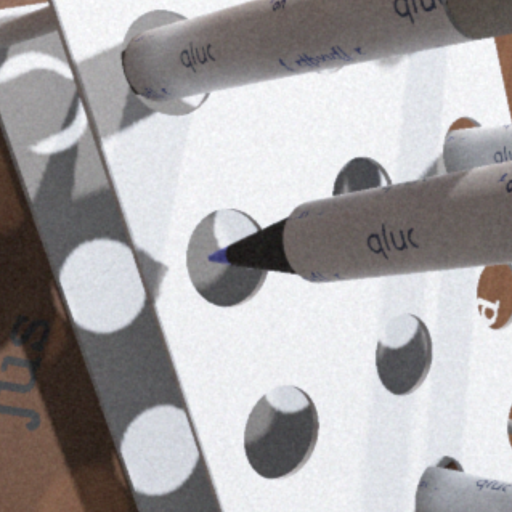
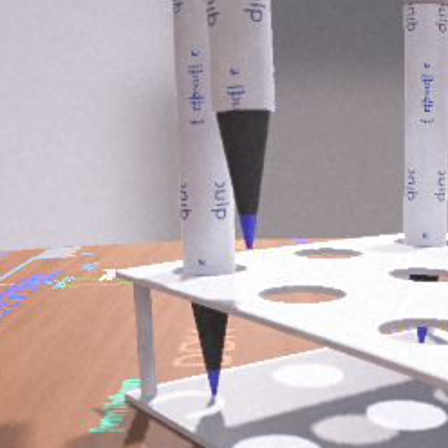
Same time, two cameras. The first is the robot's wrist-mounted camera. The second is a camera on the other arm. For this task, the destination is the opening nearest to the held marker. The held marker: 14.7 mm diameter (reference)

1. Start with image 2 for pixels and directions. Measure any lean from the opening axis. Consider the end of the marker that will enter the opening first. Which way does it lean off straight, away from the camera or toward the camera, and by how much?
Toward the camera, 5°

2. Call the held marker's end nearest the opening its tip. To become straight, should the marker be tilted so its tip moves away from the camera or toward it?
It should be tilted so its tip moves away from the camera.

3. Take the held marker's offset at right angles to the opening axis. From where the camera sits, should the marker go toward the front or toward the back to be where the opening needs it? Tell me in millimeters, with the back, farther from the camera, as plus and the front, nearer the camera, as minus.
+3 mm

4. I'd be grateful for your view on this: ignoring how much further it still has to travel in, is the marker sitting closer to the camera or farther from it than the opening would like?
closer

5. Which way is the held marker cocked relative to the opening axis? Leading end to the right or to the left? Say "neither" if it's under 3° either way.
neither
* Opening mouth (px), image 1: [229, 258]
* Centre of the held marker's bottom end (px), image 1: [211, 258]
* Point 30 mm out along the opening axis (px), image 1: [320, 258]
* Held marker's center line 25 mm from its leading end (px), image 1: [291, 245]
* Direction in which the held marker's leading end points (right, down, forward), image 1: [-0.76, 0.09, 0.65]
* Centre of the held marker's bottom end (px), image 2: [249, 248]
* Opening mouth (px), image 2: [301, 293]
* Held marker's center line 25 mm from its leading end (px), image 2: [244, 142]
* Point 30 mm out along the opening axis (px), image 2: [300, 168]
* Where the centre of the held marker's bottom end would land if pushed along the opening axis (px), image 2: [250, 297]
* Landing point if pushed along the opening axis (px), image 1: [178, 257]

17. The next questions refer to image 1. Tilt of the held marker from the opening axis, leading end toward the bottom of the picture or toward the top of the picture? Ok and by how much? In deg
5° down

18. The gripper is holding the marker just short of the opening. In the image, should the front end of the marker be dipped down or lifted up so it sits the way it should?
up
